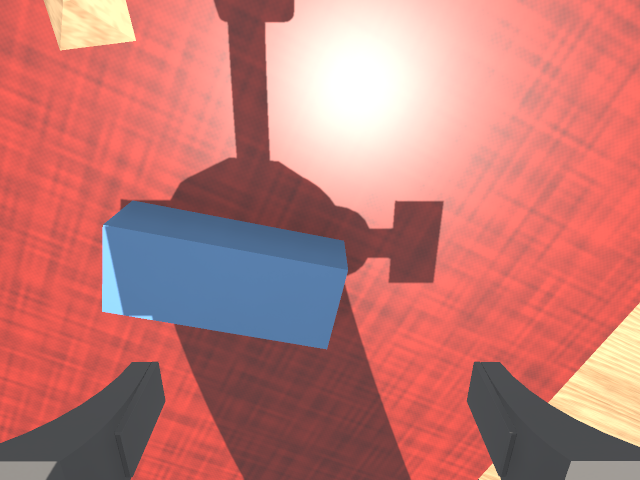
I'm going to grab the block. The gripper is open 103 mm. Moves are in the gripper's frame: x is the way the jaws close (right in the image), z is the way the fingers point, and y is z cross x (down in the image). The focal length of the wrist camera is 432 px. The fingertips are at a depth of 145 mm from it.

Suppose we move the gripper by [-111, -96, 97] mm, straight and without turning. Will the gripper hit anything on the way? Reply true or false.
false
